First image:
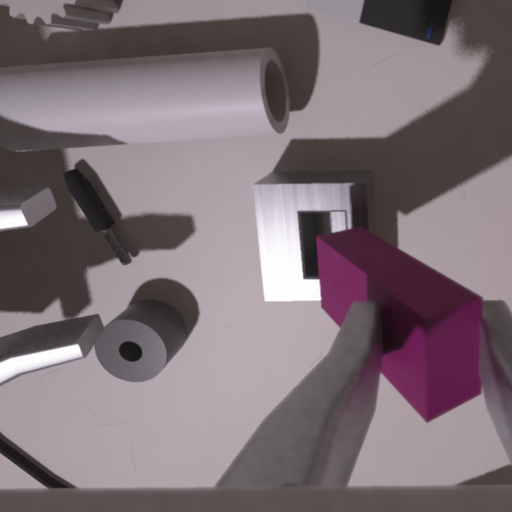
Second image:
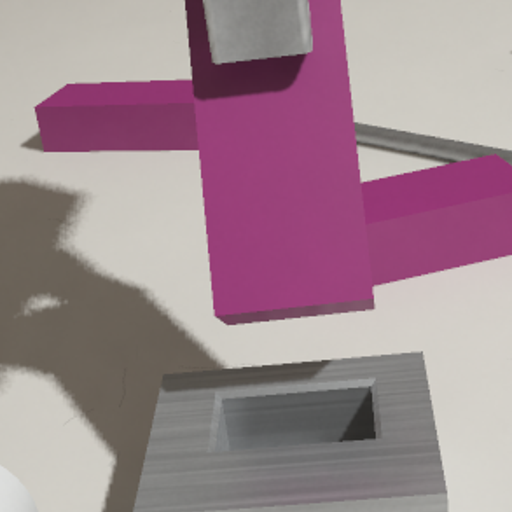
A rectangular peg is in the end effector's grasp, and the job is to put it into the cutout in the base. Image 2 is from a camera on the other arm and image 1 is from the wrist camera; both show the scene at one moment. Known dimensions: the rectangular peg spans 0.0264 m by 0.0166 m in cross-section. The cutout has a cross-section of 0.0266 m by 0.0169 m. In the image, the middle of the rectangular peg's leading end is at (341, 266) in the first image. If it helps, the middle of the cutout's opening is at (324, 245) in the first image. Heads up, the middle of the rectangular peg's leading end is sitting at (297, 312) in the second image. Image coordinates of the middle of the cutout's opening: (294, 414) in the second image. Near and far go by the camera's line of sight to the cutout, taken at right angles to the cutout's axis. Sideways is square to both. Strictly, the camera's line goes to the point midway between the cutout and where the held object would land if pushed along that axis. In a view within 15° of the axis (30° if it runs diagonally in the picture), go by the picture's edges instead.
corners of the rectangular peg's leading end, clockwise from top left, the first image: (316, 236), (360, 226), (363, 294), (321, 307)
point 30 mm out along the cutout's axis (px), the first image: (304, 281)
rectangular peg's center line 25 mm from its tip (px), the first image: (374, 293)
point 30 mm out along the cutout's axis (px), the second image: (273, 254)
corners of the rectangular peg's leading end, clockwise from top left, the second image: (214, 316), (373, 298), (375, 309), (227, 325)
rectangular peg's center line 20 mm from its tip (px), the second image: (285, 198)
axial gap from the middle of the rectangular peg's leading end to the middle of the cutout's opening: 14.7 mm
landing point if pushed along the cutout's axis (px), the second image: (306, 385)
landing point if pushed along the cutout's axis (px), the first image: (347, 250)
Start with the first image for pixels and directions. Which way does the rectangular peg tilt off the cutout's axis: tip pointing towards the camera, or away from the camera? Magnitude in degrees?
18° away
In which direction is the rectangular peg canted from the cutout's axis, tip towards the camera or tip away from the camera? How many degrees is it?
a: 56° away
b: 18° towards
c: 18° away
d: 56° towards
c
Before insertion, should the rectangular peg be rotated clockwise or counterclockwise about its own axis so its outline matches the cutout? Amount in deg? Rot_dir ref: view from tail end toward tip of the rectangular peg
0°
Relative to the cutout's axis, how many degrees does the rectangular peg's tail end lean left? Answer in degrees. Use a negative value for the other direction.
-29
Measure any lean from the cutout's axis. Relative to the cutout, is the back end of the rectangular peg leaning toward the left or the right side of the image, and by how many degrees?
Toward the right side, 29 degrees
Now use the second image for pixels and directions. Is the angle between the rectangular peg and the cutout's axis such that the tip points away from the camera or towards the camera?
towards
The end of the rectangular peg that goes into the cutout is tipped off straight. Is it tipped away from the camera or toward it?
toward
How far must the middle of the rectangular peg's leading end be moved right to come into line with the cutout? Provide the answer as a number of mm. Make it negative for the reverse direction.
-2.7
